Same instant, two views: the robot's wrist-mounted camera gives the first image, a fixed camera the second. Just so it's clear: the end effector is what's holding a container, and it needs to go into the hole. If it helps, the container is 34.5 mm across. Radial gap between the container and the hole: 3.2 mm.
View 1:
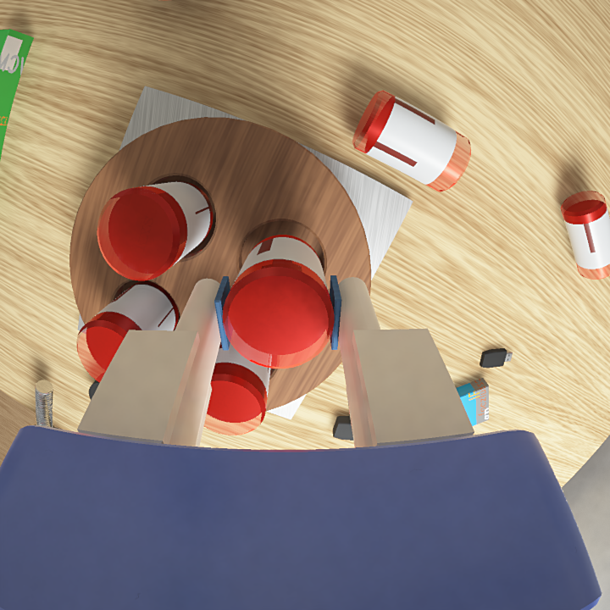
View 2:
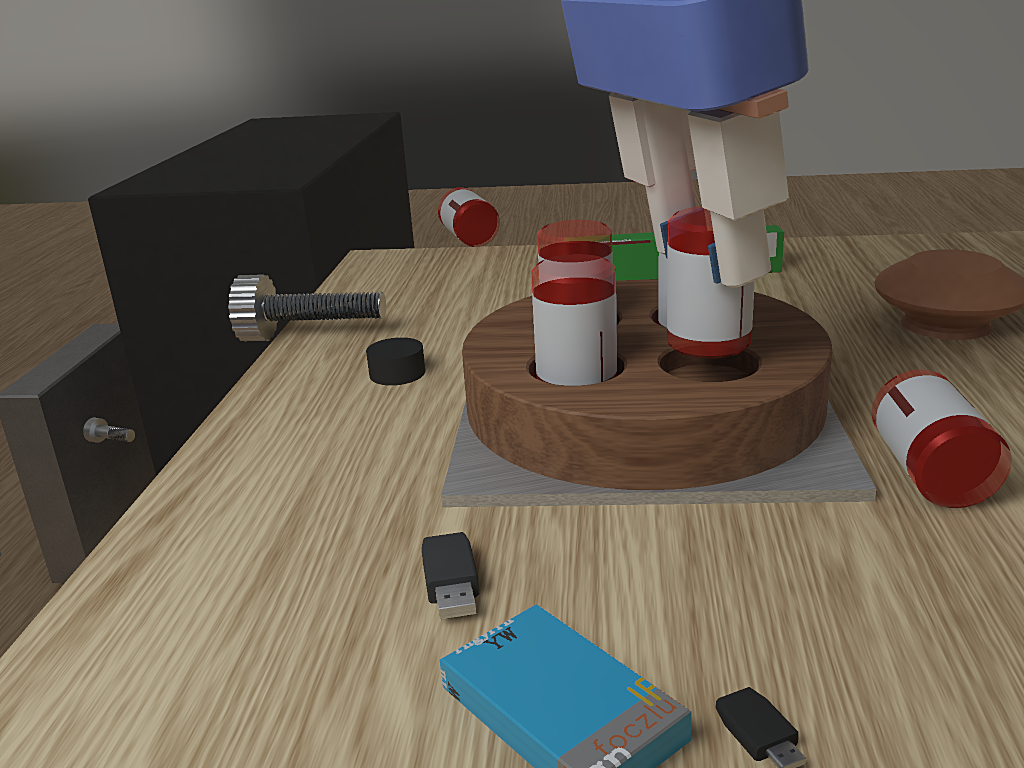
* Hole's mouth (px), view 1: (281, 264)
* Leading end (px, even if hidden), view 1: (283, 271)
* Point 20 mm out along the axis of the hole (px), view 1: (279, 276)
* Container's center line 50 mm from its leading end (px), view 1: (278, 317)
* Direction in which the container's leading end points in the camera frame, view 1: [-0.03, -0.38, 0.92]
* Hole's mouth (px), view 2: (709, 360)
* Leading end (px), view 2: (708, 344)
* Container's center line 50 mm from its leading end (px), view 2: (712, 226)
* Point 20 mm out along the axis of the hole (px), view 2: (710, 316)
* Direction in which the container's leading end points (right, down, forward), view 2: [0.06, 0.91, 0.42]
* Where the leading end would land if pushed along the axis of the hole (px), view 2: (708, 362)
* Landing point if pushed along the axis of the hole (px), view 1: (283, 266)
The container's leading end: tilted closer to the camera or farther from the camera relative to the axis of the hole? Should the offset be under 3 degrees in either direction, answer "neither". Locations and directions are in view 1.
neither
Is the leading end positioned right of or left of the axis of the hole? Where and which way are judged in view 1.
Right
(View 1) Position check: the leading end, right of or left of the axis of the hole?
Right
